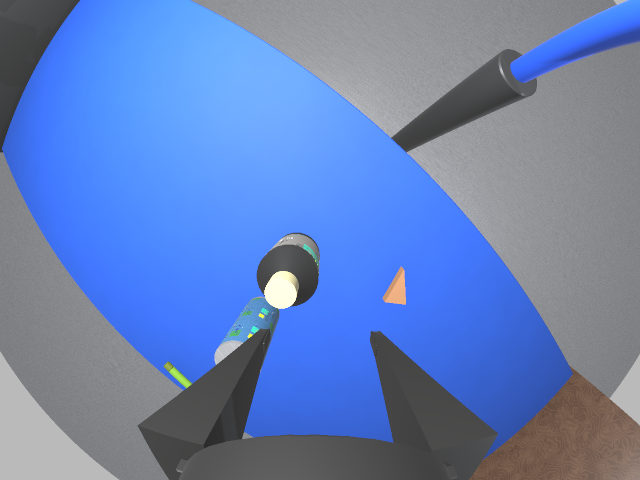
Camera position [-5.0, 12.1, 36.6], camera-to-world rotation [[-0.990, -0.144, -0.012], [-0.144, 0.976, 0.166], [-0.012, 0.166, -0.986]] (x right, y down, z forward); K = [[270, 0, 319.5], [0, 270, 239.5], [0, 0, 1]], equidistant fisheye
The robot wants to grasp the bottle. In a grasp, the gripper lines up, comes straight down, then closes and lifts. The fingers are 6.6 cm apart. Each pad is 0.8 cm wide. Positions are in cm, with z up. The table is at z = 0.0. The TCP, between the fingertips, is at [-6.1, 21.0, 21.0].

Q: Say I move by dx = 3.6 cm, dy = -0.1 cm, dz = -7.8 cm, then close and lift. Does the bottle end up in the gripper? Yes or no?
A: Yes
